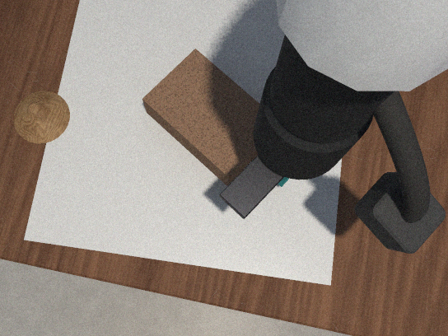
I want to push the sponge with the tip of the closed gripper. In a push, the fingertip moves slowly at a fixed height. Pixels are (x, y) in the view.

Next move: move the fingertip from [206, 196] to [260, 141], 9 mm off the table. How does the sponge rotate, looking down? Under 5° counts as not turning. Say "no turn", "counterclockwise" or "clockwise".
counterclockwise
